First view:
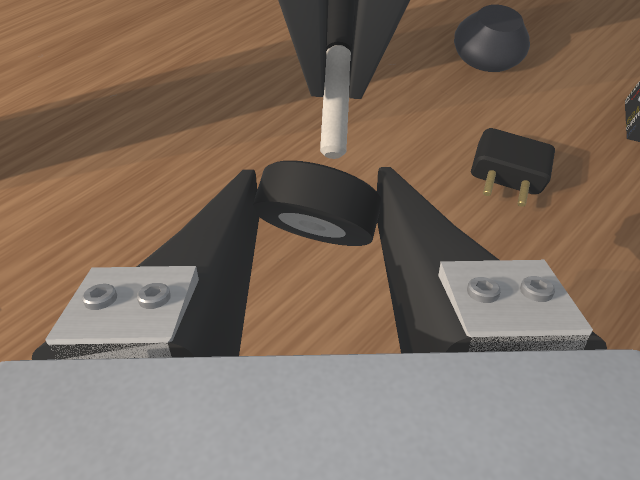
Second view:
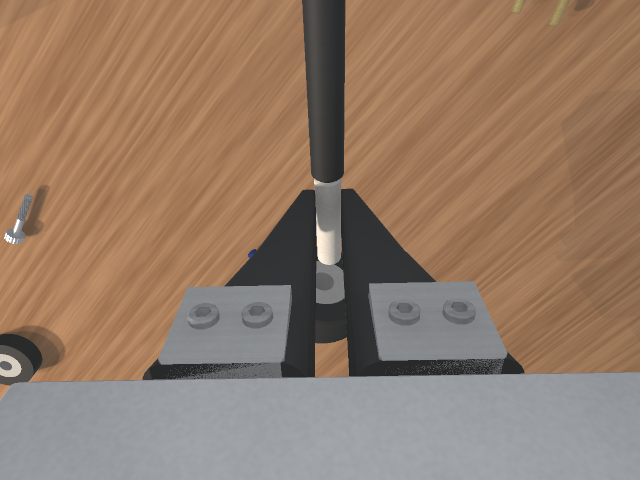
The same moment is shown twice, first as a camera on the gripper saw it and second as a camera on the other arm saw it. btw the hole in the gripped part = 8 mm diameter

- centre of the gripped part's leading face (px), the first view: (322, 186)
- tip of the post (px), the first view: (333, 155)
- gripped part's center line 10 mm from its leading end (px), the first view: (313, 219)
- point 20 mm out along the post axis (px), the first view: (329, 221)
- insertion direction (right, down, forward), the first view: [0.06, -0.97, 0.22]
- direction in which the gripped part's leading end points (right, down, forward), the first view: [0.26, -0.94, 0.22]
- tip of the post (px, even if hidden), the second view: (329, 259)
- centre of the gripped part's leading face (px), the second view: (322, 281)
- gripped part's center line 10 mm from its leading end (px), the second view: (317, 298)
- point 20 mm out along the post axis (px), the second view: (330, 296)
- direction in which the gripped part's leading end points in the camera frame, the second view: [0.17, -0.69, -0.70]
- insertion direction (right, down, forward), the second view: [-0.03, -0.70, -0.71]
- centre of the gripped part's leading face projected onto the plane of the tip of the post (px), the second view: (322, 261)
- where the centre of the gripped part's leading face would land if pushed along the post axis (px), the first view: (324, 153)
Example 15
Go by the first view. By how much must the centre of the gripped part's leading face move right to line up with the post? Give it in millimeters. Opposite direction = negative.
+2.4
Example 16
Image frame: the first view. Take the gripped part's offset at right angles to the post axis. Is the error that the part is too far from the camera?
No
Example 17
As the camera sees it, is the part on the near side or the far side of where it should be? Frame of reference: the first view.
the near side
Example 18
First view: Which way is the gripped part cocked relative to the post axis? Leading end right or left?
right
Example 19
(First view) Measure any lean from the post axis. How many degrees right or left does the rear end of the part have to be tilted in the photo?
12° right.
